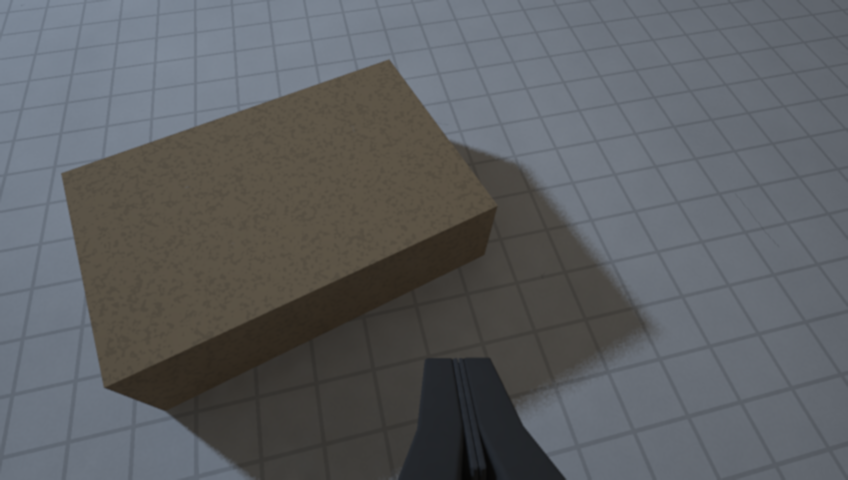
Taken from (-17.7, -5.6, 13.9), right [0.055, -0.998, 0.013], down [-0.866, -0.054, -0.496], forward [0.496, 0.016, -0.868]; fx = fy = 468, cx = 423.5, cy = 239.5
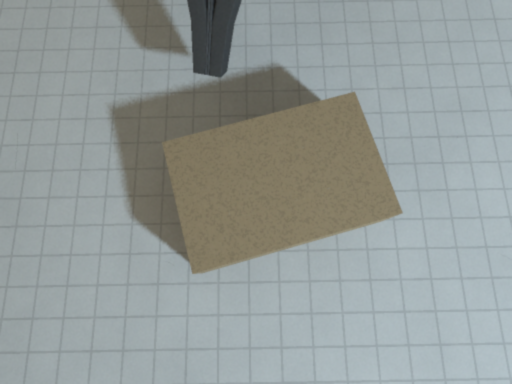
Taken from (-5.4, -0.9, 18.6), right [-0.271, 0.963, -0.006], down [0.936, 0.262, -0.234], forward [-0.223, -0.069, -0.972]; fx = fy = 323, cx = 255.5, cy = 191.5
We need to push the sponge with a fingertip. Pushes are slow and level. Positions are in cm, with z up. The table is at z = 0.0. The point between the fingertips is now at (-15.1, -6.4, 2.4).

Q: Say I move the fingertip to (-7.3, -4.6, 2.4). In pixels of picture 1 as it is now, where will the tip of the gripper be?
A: (407, 137)

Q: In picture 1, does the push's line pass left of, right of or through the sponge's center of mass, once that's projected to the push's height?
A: Right of it

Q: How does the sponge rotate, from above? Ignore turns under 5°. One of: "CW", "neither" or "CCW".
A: CCW

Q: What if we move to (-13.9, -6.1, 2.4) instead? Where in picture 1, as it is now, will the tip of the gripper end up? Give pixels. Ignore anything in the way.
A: (445, 338)
